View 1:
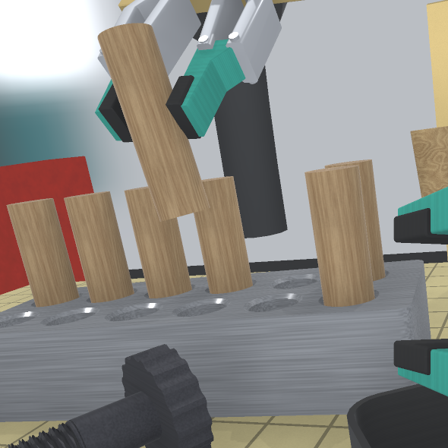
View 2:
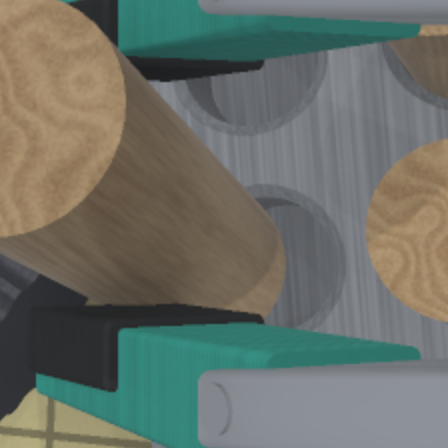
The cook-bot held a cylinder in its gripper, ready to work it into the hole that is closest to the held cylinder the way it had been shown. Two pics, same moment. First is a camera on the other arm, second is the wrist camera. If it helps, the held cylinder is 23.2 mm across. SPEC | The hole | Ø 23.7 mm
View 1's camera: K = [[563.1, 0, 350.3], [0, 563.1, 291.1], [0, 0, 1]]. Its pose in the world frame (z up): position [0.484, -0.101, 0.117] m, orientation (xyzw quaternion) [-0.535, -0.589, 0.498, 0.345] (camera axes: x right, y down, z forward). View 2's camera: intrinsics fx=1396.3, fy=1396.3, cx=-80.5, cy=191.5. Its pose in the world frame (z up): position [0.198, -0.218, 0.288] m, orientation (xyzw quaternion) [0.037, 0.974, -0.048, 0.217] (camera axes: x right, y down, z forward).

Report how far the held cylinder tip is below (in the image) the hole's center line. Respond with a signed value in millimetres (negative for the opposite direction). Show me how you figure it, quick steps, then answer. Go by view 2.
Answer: Tip at (203, 264), hole at (262, 264)
Gap along the axis ≈ 44.3 mm
Pushed straight in, it lands at (266, 272)
Its miss has a component of 8.0 px down in the image
Scale that way ≈ 5.85 px/mm
Offset = 8.0 / 5.85 = 1.4 mm
So: +1.4
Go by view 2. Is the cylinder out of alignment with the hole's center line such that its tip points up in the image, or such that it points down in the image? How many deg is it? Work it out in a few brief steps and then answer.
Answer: Tip at (203, 264)
50 mm back along its center line: (99, 186)
If it were straight, that would be at (92, 250)
The difference has a component of 64.6 px up in the image
At about 9.04 px/mm, that's 64.6 / 9.04 = 7.1 mm
Its tail end leans asin(7.1 / 50) = 8° that way, so its tip points down in the image
So: 8° down
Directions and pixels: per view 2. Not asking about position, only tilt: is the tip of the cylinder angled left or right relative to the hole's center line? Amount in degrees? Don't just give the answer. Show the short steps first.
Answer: Tip at (203, 264)
50 mm back along its center line: (99, 186)
If it were straight, that would be at (92, 250)
The difference has a component of 6.4 px right
At about 8.69 px/mm, that's 6.4 / 8.69 = 0.7 mm
Its tail end leans asin(0.7 / 50) = 1° that way, so its tip points left
So: 1° left
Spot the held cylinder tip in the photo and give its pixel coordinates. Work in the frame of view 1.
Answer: (185, 214)
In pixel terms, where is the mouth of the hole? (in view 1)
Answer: (201, 307)
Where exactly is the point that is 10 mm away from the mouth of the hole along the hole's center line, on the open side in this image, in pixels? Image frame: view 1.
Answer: (197, 287)
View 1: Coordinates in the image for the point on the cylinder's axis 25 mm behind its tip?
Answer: (167, 160)
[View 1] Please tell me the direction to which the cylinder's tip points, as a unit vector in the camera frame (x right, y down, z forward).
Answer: [0.26, 0.94, 0.21]
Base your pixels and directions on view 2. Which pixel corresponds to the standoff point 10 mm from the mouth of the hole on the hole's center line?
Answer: (250, 262)
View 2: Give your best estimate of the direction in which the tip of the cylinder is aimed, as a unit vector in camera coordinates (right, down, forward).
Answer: [0.41, 0.22, 0.89]
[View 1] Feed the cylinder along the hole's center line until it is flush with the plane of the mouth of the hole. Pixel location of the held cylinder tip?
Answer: (204, 306)
